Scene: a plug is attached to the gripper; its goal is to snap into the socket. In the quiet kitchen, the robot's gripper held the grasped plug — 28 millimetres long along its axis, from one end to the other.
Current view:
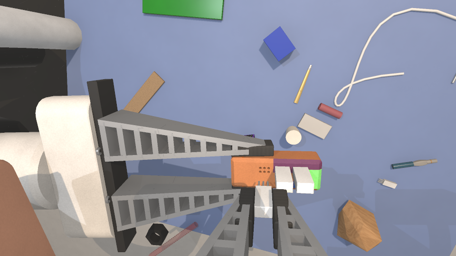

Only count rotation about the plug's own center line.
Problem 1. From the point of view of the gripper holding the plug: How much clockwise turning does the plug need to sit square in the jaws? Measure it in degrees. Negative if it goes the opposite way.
0
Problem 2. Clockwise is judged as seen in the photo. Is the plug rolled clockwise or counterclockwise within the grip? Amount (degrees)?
0°
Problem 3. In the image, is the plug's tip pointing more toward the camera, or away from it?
away
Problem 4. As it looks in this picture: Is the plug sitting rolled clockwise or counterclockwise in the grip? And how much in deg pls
0°
